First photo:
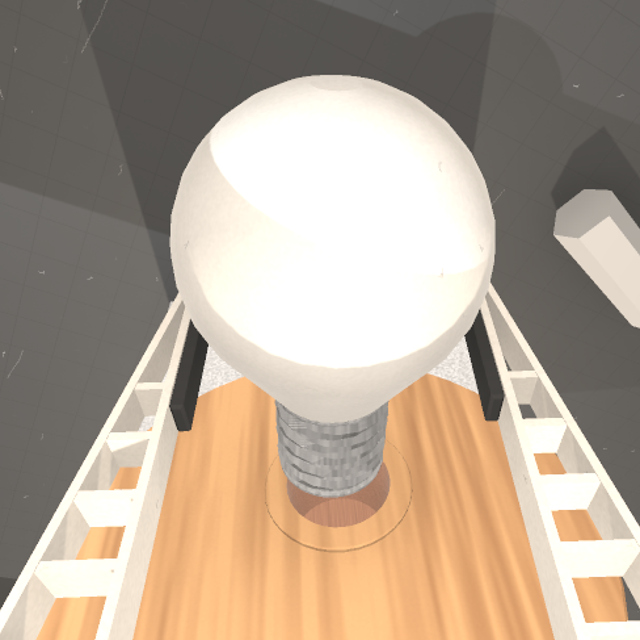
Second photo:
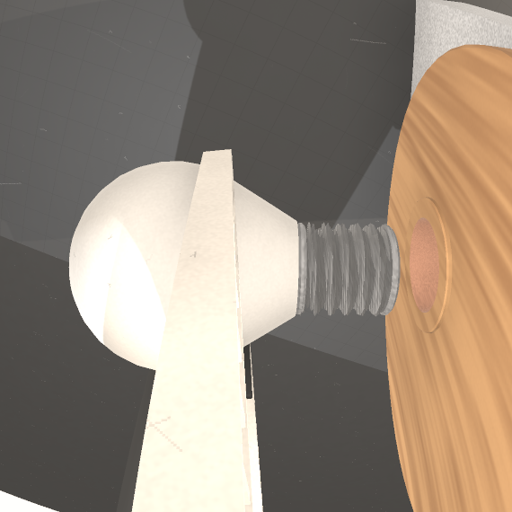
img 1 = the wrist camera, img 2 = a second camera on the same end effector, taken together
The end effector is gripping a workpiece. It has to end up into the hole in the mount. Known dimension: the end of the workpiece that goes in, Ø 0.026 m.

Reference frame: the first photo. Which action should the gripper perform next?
Tilt the workpiece's back end 3° to the left, pivoting on its leading end. Shift the workpiece 1.4 mm to the right. Then guide it straight in.
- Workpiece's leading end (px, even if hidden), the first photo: (331, 456)
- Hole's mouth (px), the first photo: (338, 481)
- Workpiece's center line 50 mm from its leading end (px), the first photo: (333, 288)
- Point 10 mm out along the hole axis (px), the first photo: (337, 455)
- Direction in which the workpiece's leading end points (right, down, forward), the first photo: [-0.03, 0.80, 0.60]
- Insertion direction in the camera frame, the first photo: [0.02, 0.79, 0.61]
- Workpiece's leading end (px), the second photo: (388, 270)
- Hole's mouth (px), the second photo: (422, 265)
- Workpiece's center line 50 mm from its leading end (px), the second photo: (208, 266)
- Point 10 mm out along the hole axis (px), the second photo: (389, 266)
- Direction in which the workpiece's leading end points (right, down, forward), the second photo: [1.00, 0.02, -0.07]
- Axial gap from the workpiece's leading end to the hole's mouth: 10.1 mm
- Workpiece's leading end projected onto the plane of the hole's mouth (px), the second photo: (422, 269)
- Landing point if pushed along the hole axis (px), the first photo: (332, 481)

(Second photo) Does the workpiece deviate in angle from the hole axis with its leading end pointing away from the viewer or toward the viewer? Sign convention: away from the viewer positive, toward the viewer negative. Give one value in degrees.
2

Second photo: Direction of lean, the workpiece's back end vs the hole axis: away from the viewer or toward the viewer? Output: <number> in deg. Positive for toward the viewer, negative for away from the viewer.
2
